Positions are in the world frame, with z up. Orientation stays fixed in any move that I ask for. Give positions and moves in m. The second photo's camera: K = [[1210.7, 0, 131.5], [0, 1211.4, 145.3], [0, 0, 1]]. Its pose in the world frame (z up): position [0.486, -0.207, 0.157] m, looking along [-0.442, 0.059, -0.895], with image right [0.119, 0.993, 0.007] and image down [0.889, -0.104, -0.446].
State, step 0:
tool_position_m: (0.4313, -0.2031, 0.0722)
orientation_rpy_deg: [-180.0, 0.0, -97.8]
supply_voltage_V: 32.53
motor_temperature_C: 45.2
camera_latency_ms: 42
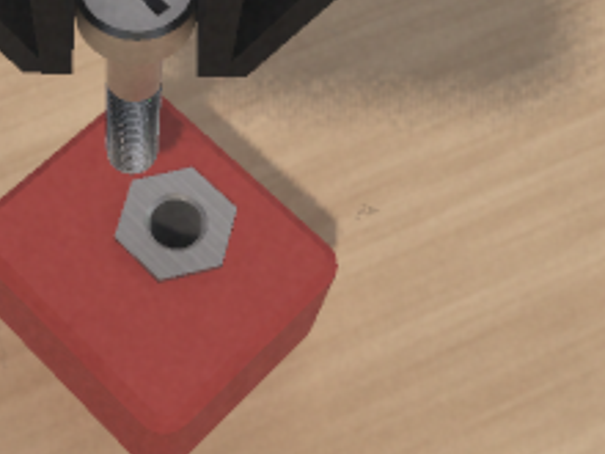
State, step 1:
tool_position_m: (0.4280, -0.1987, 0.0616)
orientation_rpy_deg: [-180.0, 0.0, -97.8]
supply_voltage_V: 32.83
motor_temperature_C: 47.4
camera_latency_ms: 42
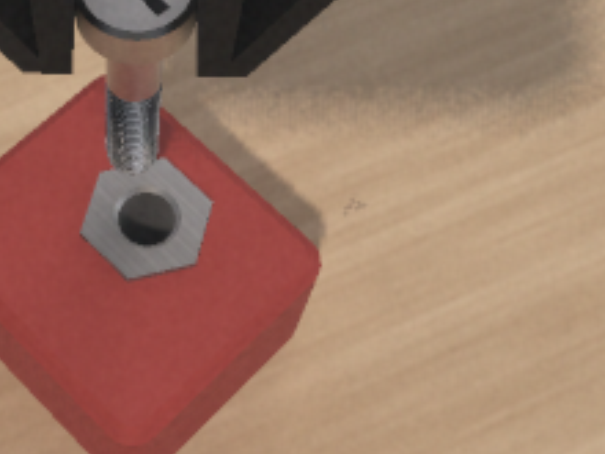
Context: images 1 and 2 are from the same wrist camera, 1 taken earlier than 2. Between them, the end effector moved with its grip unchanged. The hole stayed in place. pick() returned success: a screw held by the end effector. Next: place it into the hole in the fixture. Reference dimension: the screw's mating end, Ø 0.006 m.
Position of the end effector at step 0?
(0.4313, -0.2031, 0.0722)
